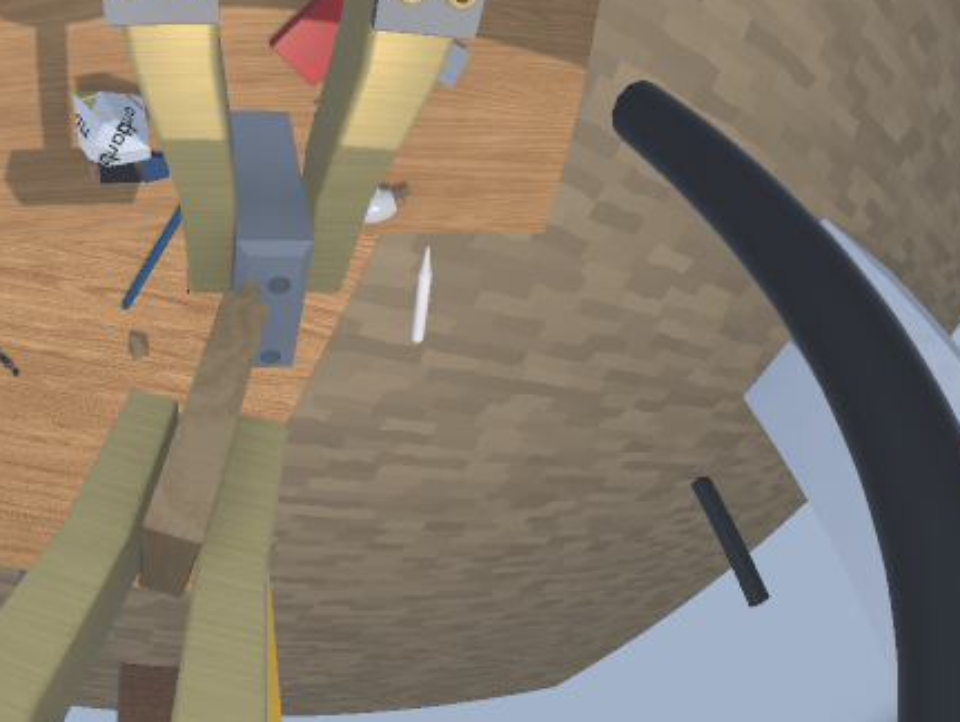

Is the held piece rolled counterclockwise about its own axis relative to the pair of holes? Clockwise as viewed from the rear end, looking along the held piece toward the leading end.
no
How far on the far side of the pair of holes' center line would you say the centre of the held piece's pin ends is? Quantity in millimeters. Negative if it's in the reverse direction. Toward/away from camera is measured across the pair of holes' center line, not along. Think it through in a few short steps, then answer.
Leading end at (241, 325), pair of holes at (274, 323)
Gap along the axis ≈ 0.9 mm
Pushed straight in, it lands at (240, 322)
Its miss has a component of 3.5 px closer to the camera
Scale that way ≈ 2.89 px/mm
Offset = 3.5 / 2.89 = 1.2 mm
Answer: -1.2
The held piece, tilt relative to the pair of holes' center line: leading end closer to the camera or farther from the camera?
farther
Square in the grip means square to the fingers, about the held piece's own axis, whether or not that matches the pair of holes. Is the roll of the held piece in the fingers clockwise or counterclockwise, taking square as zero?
clockwise
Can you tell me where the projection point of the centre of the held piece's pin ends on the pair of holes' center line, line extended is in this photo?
(274, 326)
